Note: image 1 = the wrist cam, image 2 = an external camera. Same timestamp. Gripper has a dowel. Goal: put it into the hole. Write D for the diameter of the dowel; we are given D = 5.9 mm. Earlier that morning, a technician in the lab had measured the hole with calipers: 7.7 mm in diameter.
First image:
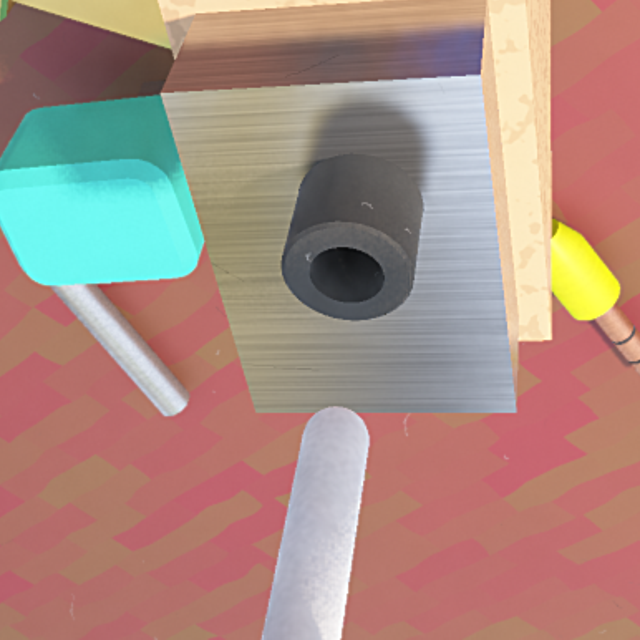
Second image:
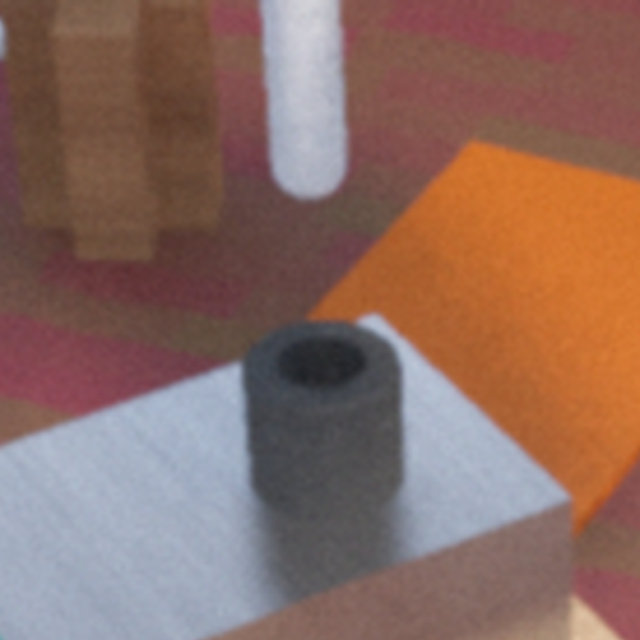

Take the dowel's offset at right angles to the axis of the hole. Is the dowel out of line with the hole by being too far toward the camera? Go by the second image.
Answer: Yes
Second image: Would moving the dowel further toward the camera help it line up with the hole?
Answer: No
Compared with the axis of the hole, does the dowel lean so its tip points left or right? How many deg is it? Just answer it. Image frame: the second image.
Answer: 0°
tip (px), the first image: (340, 415)
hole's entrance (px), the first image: (346, 275)
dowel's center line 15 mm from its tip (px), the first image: (314, 560)
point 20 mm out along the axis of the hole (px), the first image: (316, 431)
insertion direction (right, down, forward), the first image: [0.13, -0.61, 0.78]
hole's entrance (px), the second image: (321, 362)
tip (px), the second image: (310, 191)
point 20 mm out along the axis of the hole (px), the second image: (309, 150)
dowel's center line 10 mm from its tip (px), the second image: (304, 79)
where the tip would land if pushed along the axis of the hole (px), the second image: (321, 374)
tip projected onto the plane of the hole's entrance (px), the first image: (363, 281)
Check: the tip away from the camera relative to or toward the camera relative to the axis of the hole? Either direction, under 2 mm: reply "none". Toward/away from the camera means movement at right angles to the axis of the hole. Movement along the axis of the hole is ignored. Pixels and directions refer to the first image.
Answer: none
